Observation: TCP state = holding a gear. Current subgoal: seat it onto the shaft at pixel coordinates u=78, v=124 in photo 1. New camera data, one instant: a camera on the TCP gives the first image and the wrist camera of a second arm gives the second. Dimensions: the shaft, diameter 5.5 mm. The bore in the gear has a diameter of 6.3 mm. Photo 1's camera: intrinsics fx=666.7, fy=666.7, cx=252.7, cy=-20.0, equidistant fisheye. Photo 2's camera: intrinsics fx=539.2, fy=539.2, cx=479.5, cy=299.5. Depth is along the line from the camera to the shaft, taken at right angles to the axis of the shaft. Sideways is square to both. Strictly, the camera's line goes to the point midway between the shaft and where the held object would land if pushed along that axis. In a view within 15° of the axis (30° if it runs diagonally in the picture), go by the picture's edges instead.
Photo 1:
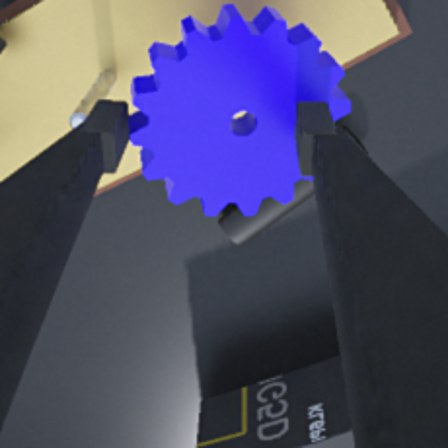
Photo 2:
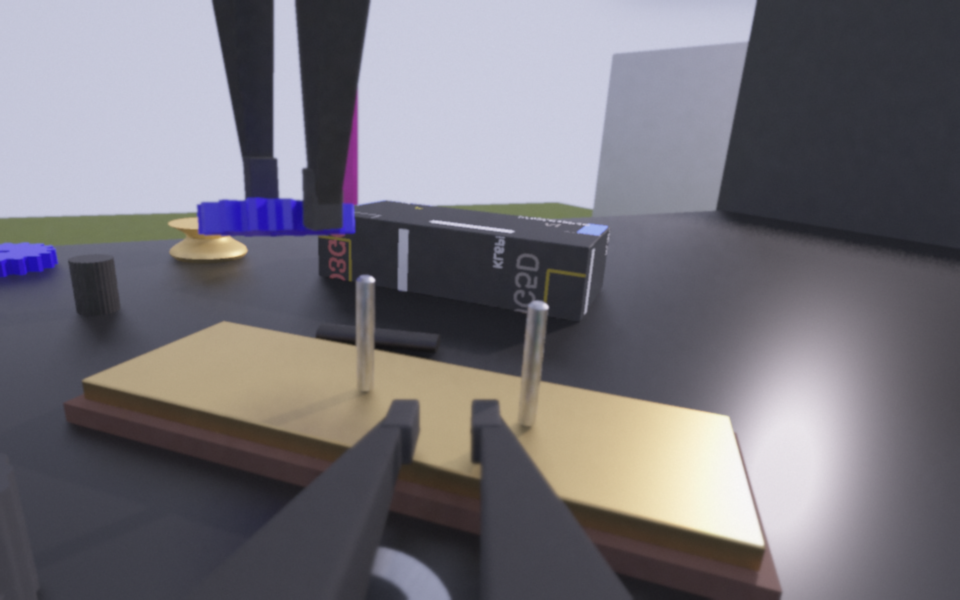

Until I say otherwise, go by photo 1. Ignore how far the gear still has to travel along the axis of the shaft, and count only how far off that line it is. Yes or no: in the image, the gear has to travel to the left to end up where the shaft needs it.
Yes

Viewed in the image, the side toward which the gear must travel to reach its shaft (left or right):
Left

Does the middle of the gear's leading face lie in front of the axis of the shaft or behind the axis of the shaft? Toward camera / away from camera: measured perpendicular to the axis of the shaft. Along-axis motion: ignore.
in front

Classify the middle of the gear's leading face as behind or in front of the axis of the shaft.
in front

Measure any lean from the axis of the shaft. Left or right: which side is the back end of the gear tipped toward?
Right
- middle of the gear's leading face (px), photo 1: [235, 105]
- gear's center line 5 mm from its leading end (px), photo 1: [239, 115]
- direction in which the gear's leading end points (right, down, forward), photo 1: [-0.22, -0.26, 0.94]
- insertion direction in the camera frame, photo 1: [0.00, -0.18, 0.98]
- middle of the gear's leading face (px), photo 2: [280, 233]
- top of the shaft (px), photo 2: [365, 276]
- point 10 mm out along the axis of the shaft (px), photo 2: [365, 244]
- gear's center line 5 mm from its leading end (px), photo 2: [279, 218]
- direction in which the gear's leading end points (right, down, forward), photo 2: [0.03, 1.00, 0.08]
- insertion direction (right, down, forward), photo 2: [-0.06, 0.95, 0.30]
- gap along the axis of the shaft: 7.0 mm
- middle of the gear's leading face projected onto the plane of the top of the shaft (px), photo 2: [281, 253]
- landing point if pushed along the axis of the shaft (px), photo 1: [236, 95]
